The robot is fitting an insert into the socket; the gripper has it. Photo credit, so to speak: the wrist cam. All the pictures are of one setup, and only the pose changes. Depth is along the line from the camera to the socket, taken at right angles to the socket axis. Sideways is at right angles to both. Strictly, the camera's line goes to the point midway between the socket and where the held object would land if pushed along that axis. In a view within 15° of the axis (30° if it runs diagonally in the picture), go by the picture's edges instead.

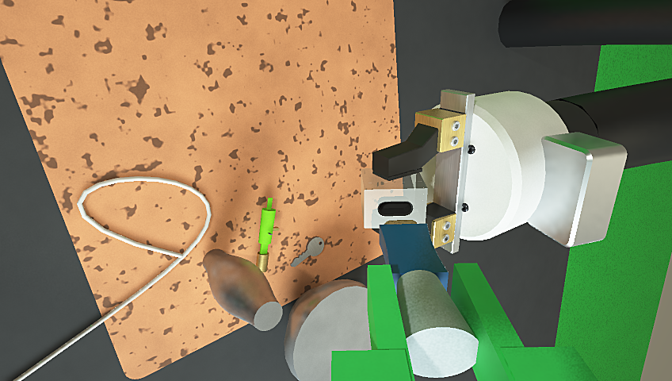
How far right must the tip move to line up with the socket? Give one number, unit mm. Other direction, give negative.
0.0
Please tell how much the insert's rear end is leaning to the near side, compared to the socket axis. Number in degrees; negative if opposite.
0
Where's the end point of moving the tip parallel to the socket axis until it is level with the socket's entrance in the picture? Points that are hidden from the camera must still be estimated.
(395, 208)
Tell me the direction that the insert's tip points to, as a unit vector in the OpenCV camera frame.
[0.00, -0.39, 0.92]
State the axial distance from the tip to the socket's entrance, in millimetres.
16.7 mm

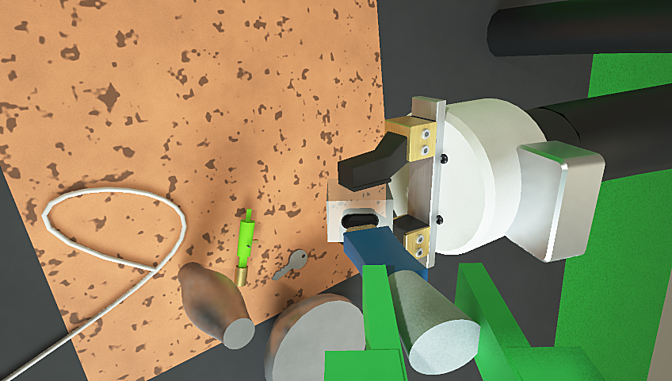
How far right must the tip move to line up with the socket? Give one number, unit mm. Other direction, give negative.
0.2
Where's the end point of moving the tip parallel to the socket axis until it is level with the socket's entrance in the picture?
(359, 225)
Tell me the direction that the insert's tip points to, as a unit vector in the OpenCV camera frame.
[-0.27, -0.34, 0.90]
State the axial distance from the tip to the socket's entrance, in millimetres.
5.9 mm

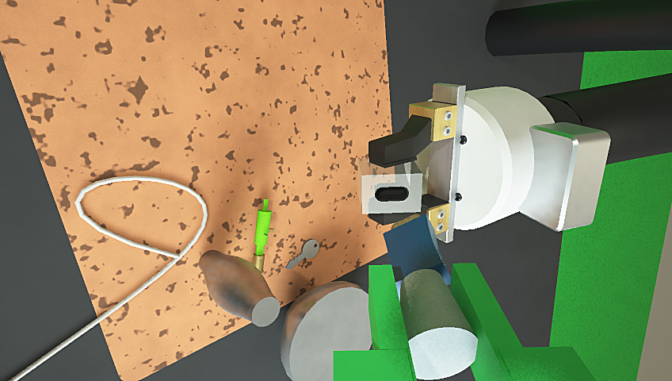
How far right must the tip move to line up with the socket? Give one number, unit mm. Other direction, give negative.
-1.0
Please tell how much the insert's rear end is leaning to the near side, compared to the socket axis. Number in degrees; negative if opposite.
-2
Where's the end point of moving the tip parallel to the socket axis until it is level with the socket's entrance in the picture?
(397, 201)
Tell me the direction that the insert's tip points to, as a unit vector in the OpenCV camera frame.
[0.04, -0.41, 0.91]
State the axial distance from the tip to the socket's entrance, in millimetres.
25.4 mm

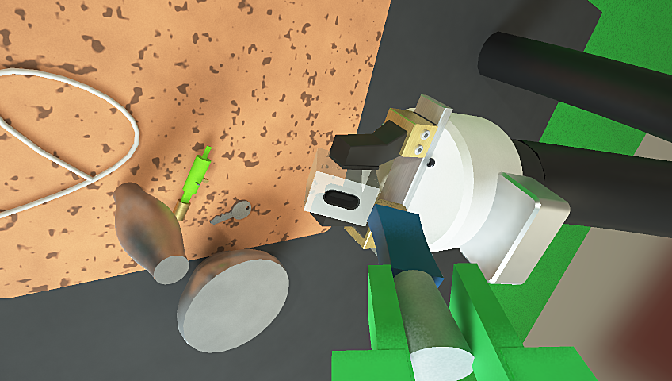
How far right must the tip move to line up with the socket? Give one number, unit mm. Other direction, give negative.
-19.9
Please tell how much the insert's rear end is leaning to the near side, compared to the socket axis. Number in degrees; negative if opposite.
-9
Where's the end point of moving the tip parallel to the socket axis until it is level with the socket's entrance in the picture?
(386, 196)
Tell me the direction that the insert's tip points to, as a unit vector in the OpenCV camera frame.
[-0.08, -0.57, 0.82]
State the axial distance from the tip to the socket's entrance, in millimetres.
9.0 mm

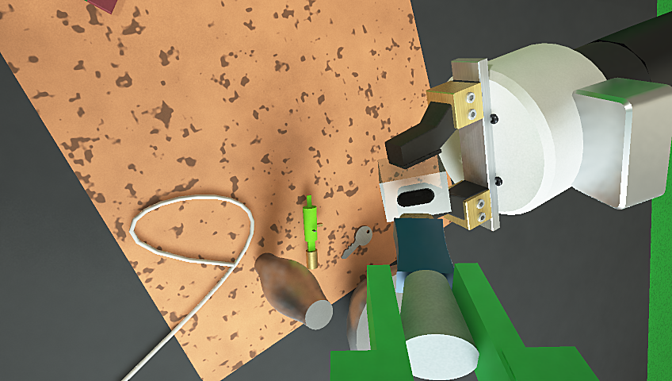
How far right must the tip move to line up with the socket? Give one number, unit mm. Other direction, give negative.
1.7
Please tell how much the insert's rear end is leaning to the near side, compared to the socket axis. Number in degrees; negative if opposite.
-1
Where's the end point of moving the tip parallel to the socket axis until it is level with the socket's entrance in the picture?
(413, 207)
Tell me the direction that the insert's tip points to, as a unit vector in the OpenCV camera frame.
[0.10, -0.46, 0.88]
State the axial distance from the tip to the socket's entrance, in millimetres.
10.2 mm

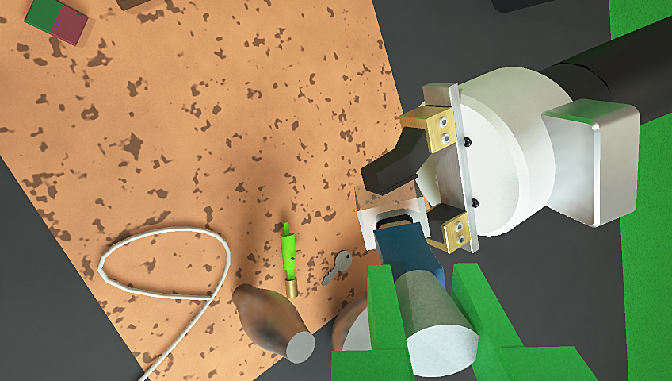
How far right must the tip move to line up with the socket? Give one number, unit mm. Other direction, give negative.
0.0
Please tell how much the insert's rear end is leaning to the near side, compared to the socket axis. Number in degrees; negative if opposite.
1
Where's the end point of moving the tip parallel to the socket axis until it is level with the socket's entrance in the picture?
(394, 224)
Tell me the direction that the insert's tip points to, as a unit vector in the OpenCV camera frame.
[-0.03, -0.37, 0.93]
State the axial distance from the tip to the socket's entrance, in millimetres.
2.6 mm

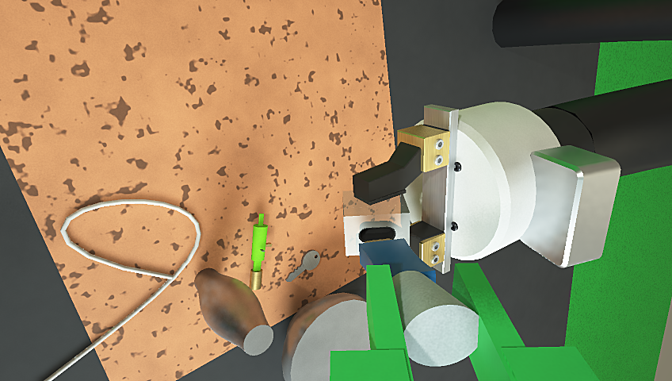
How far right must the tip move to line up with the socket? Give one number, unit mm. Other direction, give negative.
0.4
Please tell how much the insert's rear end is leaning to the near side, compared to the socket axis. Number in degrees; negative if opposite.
10
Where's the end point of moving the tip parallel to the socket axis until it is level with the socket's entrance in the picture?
(377, 239)
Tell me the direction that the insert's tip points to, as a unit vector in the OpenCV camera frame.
[-0.14, -0.20, 0.97]
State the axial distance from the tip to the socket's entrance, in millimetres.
5.4 mm

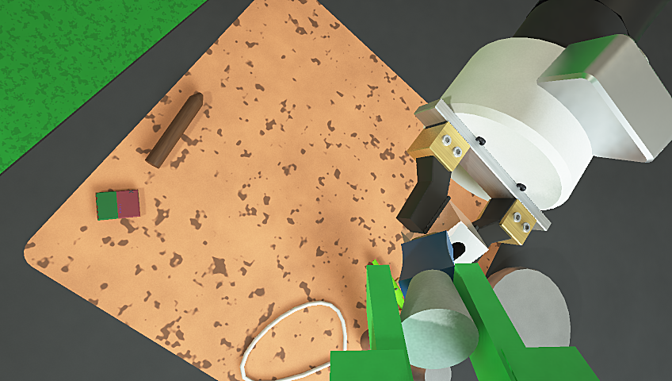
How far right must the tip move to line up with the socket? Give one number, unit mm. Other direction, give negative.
6.5
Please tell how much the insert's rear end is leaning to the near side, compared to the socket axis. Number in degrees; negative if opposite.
12
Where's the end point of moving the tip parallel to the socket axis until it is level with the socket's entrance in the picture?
(425, 238)
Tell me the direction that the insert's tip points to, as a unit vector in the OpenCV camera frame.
[0.18, -0.24, 0.95]
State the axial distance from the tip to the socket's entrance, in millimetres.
2.0 mm
